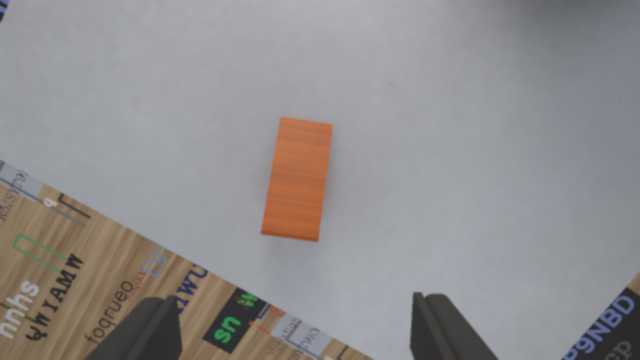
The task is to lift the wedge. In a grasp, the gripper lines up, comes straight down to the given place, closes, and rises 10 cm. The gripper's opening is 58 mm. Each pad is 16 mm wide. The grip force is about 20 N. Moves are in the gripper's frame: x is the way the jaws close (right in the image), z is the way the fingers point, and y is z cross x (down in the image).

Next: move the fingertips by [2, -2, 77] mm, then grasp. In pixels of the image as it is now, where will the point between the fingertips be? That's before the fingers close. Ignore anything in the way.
[309, 211]

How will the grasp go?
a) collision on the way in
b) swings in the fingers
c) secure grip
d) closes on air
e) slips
c

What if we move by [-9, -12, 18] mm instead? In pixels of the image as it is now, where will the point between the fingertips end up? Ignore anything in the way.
[266, 247]

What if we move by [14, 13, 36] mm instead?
[341, 291]

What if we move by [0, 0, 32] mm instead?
[300, 262]

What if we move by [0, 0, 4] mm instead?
[296, 312]
